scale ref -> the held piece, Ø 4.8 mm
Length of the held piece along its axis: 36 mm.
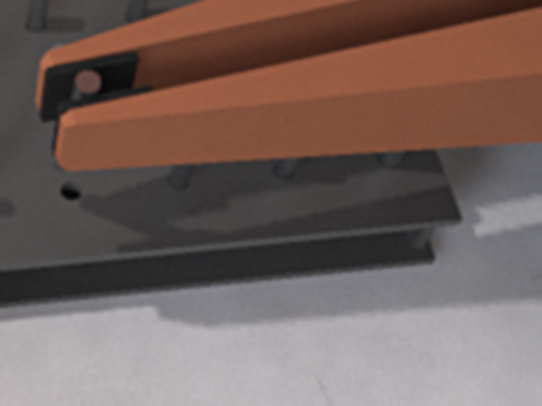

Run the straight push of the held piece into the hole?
Not yet. Tilt the held piece's rear end 3.3° left and 9.9° farther from the camera, pivoting on its bottom. Move the held piece 3.0 mm right and 2.6 mm farther from the camera. Then push it straight in.
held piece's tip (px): (63, 162)
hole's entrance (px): (71, 191)
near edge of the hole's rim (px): (69, 200)
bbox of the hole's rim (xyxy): [60, 182, 82, 200]
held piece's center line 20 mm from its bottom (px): (76, 119)
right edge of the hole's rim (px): (82, 193)
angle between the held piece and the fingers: 91.0°
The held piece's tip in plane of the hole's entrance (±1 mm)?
no
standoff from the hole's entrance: 13.9 mm
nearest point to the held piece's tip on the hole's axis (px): (78, 155)
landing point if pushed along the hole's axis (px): (56, 198)
